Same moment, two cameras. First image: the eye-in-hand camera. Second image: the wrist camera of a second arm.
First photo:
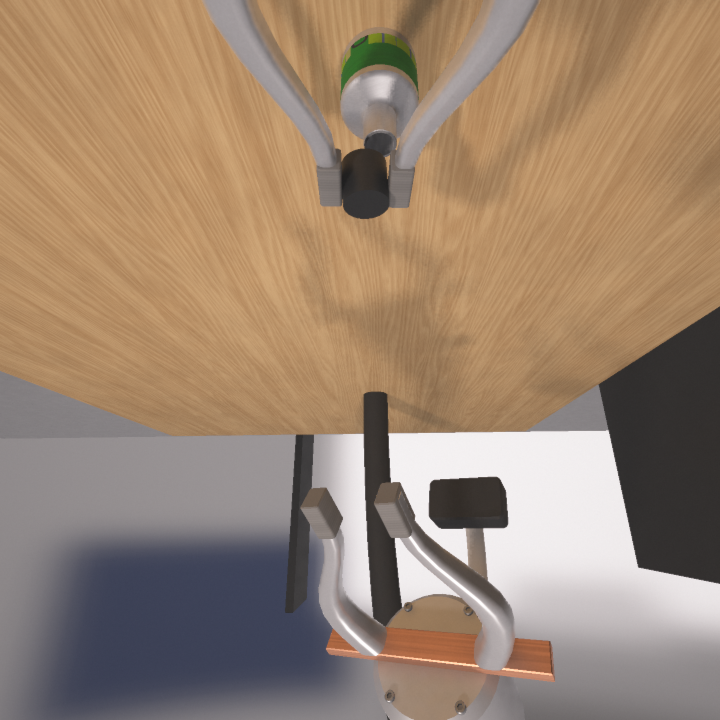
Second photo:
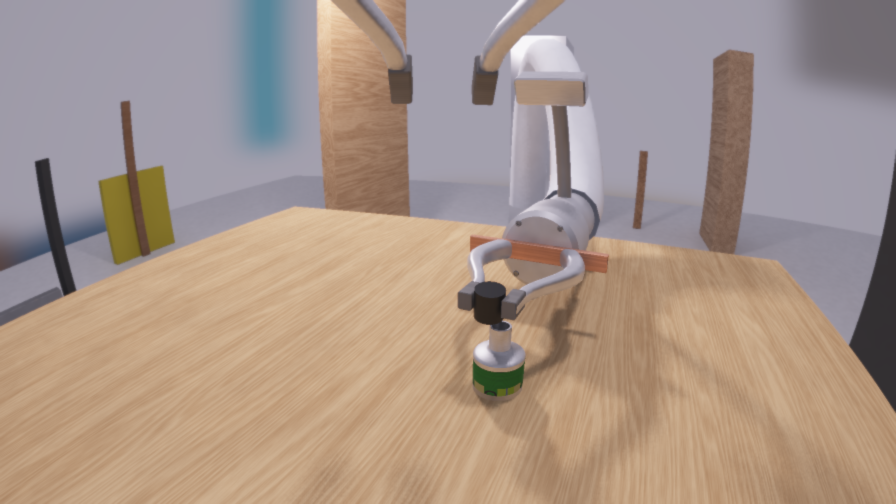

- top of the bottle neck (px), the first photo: [380, 144]
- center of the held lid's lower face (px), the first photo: [363, 164]
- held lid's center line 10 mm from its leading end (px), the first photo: [365, 186]
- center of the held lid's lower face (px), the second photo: [488, 316]
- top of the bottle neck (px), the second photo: [500, 325]
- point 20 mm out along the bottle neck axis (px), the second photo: [502, 295]
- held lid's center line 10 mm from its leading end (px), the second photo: [489, 302]
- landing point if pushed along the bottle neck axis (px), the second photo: [488, 326]
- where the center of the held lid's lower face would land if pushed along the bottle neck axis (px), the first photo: [363, 152]
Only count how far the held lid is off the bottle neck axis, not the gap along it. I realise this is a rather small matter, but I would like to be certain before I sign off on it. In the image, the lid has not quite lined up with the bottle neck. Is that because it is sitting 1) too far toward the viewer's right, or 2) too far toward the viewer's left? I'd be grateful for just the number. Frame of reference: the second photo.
2
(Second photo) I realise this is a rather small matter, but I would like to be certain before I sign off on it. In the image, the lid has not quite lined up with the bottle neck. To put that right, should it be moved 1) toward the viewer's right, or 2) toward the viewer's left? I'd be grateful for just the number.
1
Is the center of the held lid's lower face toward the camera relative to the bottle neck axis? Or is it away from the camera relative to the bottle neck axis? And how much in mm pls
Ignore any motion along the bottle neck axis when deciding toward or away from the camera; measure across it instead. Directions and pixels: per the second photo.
toward, 1.2 mm
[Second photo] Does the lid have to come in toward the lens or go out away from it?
out
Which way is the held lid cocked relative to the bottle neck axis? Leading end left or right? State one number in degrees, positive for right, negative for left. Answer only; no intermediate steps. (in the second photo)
-1
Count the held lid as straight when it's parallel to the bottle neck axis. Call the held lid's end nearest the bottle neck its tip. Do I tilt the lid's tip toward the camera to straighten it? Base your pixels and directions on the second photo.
Yes.
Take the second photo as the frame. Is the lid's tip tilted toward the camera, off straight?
No.
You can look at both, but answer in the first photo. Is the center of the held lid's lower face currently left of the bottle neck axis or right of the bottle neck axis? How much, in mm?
left, 6.7 mm
